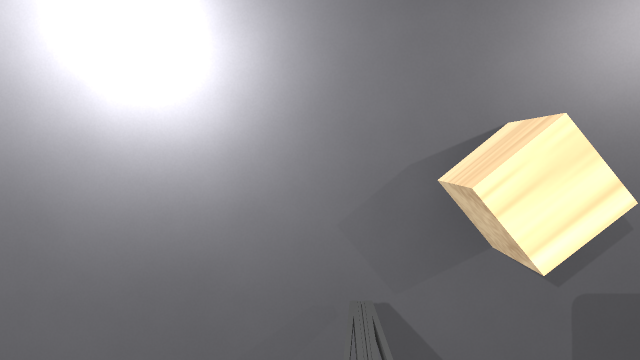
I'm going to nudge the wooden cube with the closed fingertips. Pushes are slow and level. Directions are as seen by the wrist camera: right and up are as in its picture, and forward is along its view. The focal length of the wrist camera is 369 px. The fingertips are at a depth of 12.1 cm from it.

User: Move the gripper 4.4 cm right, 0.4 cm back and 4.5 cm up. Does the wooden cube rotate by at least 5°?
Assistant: Yes.

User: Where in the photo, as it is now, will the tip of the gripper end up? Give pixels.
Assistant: (501, 167)

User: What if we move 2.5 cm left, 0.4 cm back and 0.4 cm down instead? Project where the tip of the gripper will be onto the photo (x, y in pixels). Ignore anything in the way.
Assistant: (281, 323)
